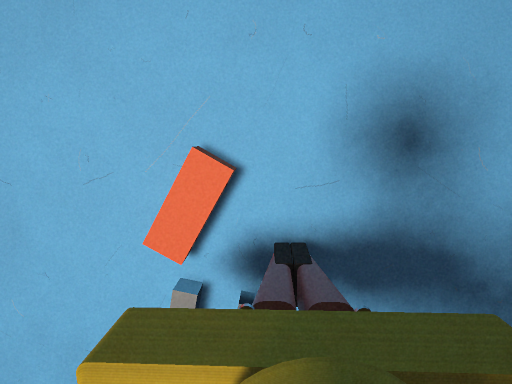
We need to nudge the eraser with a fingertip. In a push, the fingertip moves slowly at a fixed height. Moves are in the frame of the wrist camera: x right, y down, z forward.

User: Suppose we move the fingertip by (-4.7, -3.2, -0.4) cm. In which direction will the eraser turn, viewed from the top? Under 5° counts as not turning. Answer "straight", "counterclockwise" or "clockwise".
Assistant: counterclockwise

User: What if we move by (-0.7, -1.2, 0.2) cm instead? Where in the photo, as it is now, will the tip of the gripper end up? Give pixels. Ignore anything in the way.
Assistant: (275, 237)

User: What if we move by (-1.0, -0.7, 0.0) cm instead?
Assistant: (270, 246)
